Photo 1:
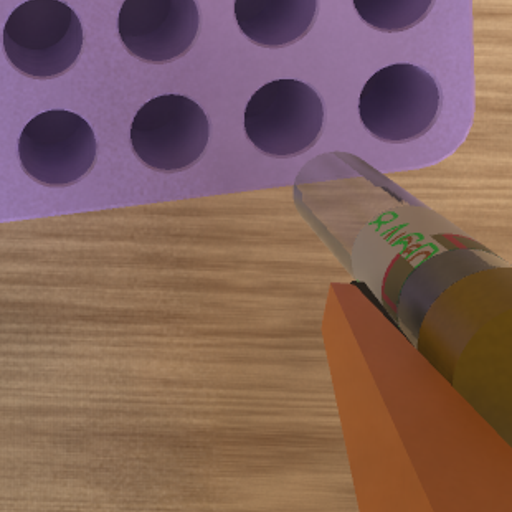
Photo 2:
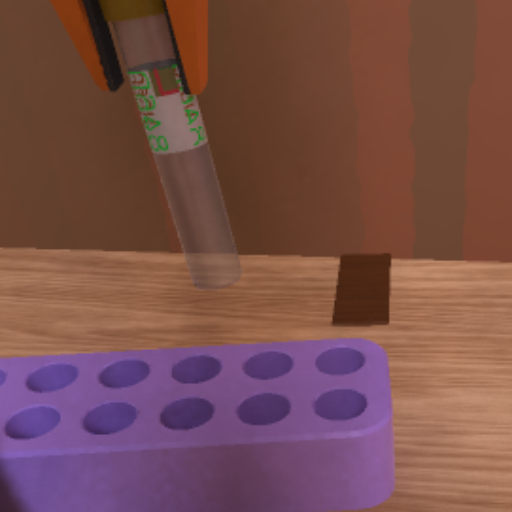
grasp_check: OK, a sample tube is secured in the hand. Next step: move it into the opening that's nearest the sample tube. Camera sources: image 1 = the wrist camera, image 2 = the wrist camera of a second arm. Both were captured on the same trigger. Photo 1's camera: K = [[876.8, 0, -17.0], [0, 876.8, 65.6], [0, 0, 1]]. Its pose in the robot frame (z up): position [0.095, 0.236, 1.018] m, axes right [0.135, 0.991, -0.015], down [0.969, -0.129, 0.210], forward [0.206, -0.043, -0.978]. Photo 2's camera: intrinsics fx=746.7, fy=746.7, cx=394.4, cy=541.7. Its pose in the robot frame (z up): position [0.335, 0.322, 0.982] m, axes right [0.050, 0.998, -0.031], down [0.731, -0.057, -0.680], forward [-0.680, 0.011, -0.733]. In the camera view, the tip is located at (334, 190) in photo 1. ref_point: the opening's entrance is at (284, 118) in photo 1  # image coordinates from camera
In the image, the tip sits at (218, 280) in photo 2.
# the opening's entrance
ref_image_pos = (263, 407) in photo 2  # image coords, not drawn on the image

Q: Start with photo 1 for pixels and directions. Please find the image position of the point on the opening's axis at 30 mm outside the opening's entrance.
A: (341, 165)
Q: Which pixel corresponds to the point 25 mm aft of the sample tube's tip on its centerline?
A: (387, 239)
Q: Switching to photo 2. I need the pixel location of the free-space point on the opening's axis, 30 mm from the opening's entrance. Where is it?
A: (246, 317)
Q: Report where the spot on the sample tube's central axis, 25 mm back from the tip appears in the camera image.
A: (189, 178)
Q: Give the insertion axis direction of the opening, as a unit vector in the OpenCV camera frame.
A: [0.03, 0.68, 0.73]
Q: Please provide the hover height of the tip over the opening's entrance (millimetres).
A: 41.0
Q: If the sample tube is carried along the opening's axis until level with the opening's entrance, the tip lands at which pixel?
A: (246, 408)
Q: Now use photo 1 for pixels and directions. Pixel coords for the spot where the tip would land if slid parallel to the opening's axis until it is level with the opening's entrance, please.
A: (258, 120)
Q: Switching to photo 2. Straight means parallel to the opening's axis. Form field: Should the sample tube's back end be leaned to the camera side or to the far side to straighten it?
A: The back end should be leaned 7° to the camera side.
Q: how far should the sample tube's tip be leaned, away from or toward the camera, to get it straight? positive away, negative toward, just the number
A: +7°
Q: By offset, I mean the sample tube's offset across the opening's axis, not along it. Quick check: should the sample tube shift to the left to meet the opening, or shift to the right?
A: It should shift to the right.
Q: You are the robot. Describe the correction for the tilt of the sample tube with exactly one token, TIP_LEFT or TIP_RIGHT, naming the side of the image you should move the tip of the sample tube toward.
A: TIP_LEFT
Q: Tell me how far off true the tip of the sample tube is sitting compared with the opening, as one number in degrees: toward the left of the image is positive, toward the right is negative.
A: -4°
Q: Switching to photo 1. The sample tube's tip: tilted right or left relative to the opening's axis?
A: Right
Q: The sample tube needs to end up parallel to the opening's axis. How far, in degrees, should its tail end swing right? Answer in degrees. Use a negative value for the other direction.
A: 6
